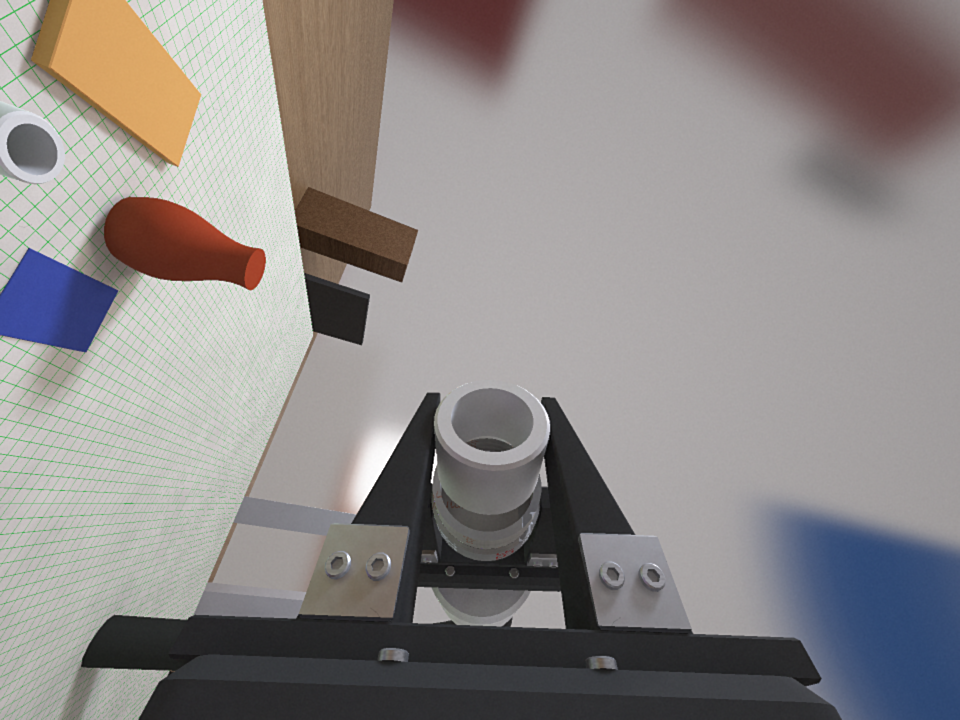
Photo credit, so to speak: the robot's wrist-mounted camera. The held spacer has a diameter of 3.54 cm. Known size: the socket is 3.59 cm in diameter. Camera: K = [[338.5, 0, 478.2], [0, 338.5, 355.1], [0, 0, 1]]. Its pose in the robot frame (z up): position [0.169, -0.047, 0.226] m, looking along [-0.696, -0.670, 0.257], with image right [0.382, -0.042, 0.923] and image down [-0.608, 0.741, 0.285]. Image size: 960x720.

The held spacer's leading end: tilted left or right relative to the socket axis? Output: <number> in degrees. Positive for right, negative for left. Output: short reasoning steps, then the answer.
Leading end at (487, 464)
20 mm back along its center line: (491, 428)
If it were straight, that would be at (489, 437)
The difference has a component of 0.7 px right
At about 3.21 px/mm, that's 0.7 / 3.21 = 0.2 mm
Its back end leans asin(0.2 / 20) = 1° that way, so its leading end points left
Answer: -1
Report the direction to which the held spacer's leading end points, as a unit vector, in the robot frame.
[-0.92, 0.16, 0.35]
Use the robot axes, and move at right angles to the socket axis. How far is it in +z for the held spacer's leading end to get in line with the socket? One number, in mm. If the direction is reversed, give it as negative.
0.0
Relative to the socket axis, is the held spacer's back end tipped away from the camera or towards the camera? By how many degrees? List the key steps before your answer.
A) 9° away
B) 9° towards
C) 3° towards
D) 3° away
If it were straight, the held spacer would be seen about 24° from end-on
It's seen about 33° from end-on
Its back end leans 33 - 24 = 9° away from the camera, so its leading end points towards the camera
Answer: A
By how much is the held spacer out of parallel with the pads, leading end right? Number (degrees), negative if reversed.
0
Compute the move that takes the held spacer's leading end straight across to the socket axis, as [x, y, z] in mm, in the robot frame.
[0.0, -0.1, 0.0]
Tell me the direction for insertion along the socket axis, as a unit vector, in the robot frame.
[-0.93, 0.00, 0.37]
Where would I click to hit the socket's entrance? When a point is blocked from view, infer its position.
(486, 480)
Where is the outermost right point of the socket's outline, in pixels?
(533, 484)
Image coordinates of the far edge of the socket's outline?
(489, 438)
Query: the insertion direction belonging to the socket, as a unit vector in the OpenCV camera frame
[-0.01, 0.67, 0.74]
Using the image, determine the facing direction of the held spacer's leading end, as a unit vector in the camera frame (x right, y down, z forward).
[-0.03, 0.78, 0.63]
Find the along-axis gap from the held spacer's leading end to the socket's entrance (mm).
14.0 mm
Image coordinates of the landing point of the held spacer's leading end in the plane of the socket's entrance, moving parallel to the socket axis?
(486, 480)
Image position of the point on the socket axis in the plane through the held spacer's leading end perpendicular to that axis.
(487, 464)
